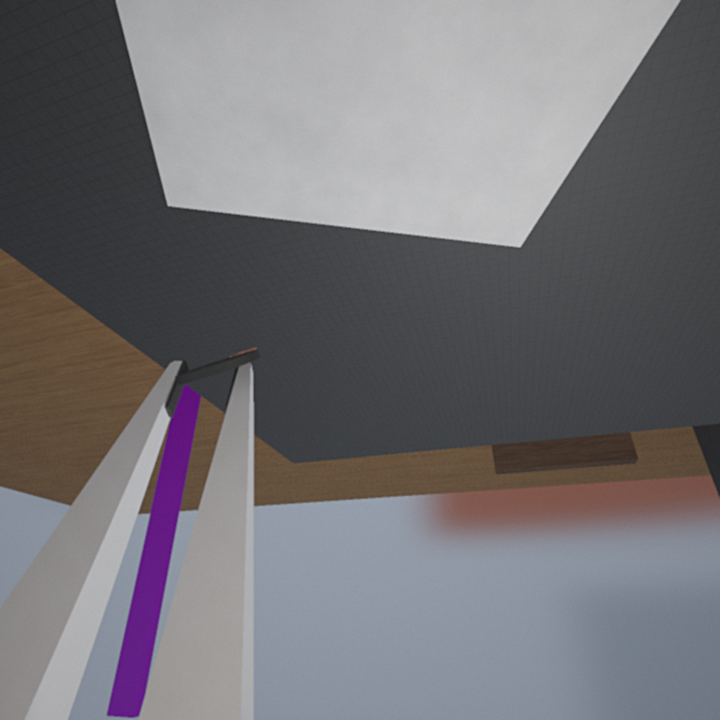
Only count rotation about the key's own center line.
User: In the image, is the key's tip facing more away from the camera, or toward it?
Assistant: away
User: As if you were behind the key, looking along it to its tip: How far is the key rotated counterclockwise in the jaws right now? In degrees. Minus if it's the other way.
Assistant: +17
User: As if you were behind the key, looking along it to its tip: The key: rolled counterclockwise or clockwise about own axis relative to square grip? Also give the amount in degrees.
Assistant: 17 degrees counterclockwise
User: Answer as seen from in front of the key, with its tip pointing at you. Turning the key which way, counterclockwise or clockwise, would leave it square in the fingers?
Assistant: counterclockwise
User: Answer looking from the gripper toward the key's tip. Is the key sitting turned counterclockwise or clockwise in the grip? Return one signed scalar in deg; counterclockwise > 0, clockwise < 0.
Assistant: +17
